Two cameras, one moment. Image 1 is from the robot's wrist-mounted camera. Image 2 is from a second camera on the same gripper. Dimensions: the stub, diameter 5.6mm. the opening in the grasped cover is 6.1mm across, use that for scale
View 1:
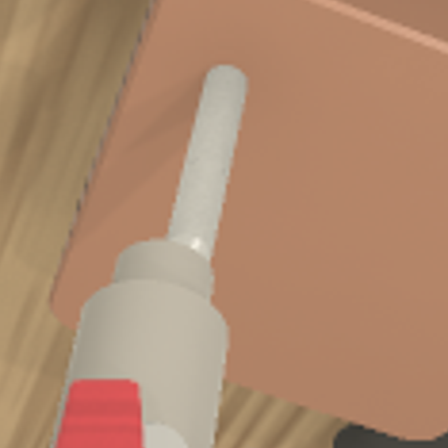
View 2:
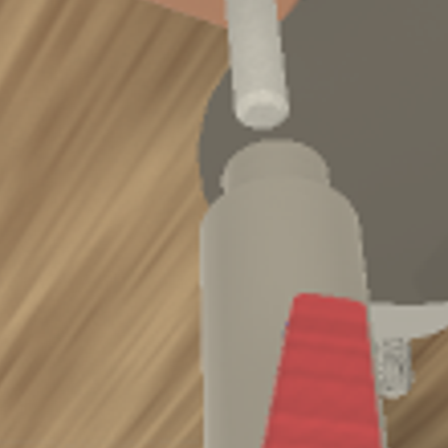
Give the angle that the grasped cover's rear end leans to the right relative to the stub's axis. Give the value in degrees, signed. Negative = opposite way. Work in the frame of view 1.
+2
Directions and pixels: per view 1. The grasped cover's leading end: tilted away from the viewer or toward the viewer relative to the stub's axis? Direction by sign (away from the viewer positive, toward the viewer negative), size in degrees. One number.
-2
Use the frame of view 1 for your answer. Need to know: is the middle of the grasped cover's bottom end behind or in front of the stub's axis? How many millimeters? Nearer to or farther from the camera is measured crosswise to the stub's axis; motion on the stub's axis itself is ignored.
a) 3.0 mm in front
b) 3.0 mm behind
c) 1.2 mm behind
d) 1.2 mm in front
a
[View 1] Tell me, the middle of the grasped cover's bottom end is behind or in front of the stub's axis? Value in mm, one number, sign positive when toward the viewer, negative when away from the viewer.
+3.0
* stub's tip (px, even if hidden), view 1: [186, 258]
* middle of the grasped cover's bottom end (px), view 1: [165, 271]
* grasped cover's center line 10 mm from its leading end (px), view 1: [152, 341]
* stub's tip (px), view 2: [262, 116]
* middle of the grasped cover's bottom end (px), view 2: [275, 176]
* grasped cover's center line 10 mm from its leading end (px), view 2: [280, 246]
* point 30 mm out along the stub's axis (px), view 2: [286, 343]
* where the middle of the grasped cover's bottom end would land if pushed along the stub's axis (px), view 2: [271, 139]
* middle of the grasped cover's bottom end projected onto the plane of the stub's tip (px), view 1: [173, 237]
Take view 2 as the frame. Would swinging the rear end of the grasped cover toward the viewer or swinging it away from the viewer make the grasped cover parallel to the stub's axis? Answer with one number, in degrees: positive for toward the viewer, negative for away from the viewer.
-3
